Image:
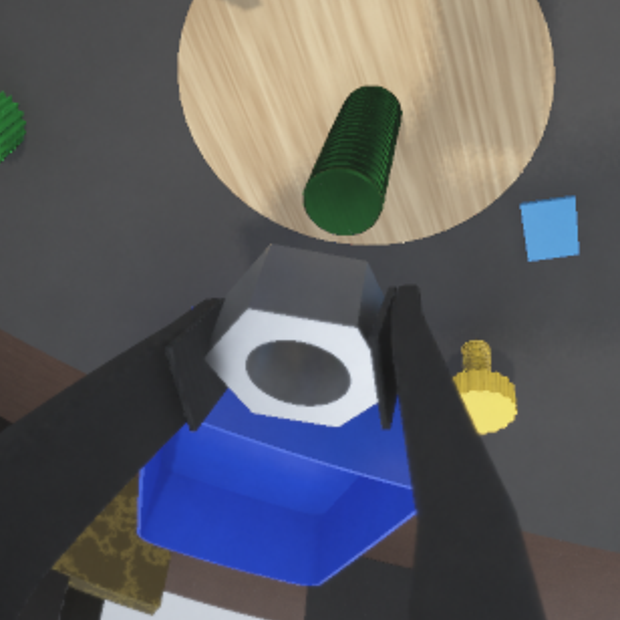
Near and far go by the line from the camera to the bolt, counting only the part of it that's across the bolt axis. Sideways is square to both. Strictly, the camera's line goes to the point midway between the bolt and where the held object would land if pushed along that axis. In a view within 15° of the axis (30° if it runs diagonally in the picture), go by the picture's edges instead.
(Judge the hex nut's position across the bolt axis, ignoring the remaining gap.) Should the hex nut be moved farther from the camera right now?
No
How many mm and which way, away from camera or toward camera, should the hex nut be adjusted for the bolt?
9.1 mm toward the camera.
